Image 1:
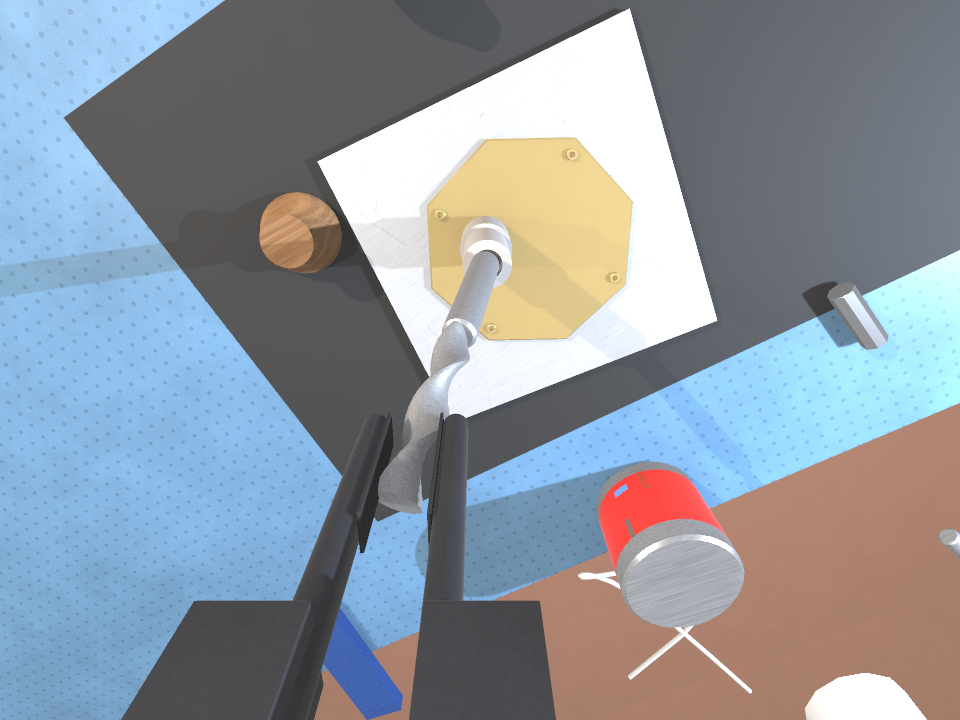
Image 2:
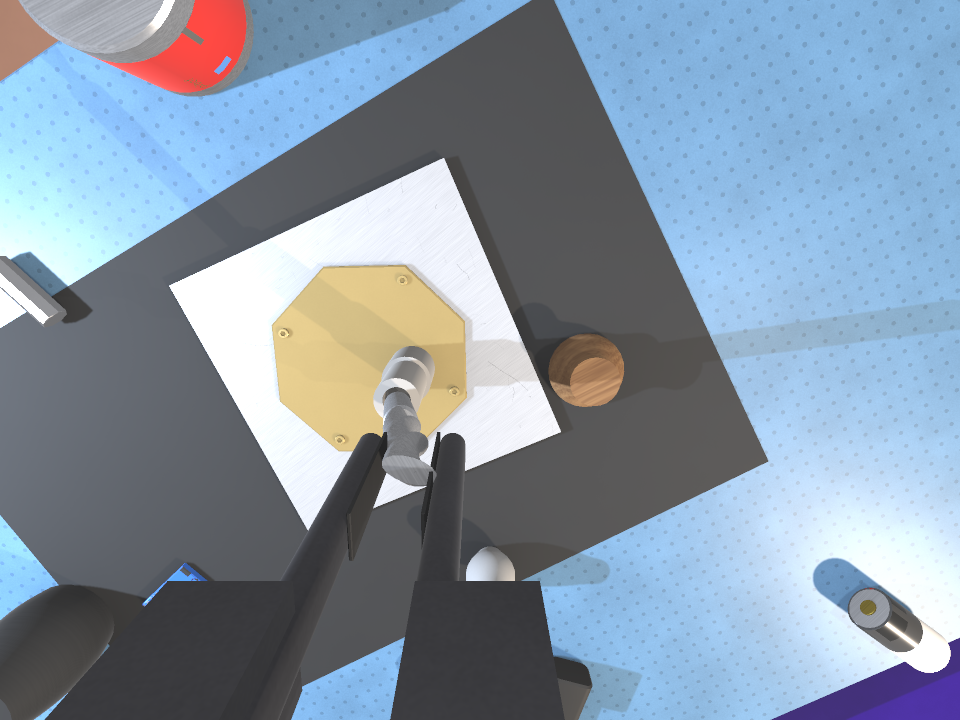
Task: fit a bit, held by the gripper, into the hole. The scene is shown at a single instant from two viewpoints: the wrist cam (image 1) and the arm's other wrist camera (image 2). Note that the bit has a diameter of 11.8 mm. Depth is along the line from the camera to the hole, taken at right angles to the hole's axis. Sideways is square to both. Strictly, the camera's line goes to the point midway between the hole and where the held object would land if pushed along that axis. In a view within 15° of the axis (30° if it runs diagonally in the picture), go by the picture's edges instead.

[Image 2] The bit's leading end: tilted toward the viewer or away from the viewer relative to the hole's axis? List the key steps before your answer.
Leading end at (397, 404)
50 mm back along its center line: (400, 420)
If it were straight, that would be at (376, 451)
The difference has a component of 36.0 px toward the viewer
At about 2.73 px/mm, that's 36.0 / 2.73 = 13.2 mm
Its back end leans asin(13.2 / 50) = 15° that way, so its leading end points away from the viewer
=> Away
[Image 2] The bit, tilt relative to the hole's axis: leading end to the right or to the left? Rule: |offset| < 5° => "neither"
neither
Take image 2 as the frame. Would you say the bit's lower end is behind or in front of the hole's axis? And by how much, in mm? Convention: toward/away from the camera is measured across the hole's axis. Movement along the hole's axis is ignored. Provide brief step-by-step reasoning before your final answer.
Image 2: leading end at (397, 404), hole at (396, 400)
Image 1: leading end at (485, 263), hole at (487, 264)
Let g be the gap along the axis, d the offset away from image 2's camera, and s the offset to the right in image 2
s ≈ 1.2 mm
In image 2 it looks 1.4 mm out along the axis: 0.34 g + 0.94 d - 0.01 s = 1.4
In image 1 it looks -0.5 mm out along the axis: 0.22 g - 0.84 d - 0.5 s = -0.5
Solving: g = 2.6 mm, d = 0.6 mm
=> Behind, 0.6 mm
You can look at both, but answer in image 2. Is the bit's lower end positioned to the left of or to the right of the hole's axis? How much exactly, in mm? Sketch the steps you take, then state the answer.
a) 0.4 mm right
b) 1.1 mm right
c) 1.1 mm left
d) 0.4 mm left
Leading end at (397, 404), hole at (396, 400)
Gap along the axis ≈ 2.5 mm
Pushed straight in, it lands at (398, 403)
Its miss has a component of 2.6 px to the right
Scale that way ≈ 2.28 px/mm
Offset = 2.6 / 2.28 = 1.1 mm
=> b
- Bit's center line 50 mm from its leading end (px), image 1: (462, 326)
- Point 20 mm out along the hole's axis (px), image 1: (488, 276)
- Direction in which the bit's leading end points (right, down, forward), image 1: [0.17, -0.56, 0.81]
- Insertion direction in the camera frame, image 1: [0.00, -0.37, 0.93]
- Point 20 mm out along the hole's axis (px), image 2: (389, 416)
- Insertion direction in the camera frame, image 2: [0.00, -0.22, 0.97]
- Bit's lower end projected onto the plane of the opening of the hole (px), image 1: (485, 262)
